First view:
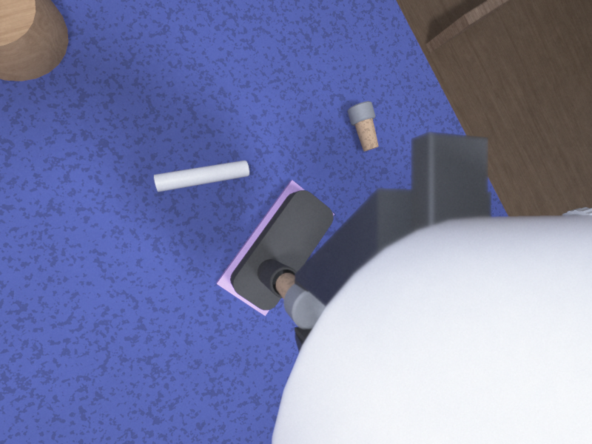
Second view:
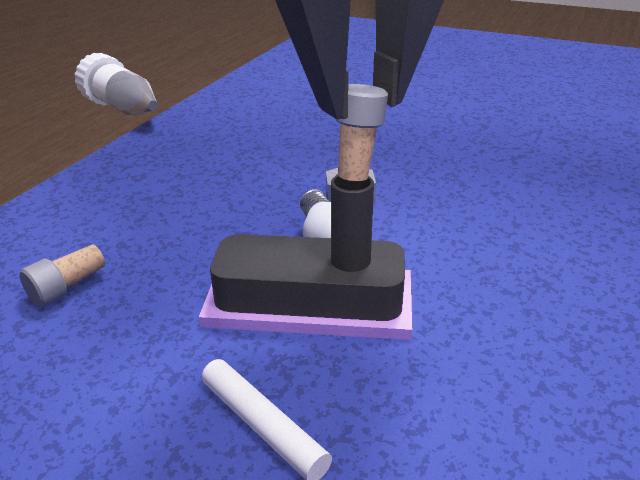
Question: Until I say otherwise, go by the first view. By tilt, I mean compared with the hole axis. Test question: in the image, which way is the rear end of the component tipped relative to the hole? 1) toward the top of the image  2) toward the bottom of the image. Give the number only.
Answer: 2

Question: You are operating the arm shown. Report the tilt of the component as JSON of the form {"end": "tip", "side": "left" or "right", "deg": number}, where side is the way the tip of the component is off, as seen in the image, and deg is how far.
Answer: {"end": "tip", "side": "left", "deg": 5}

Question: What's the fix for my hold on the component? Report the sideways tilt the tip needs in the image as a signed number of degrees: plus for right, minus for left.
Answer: 5°
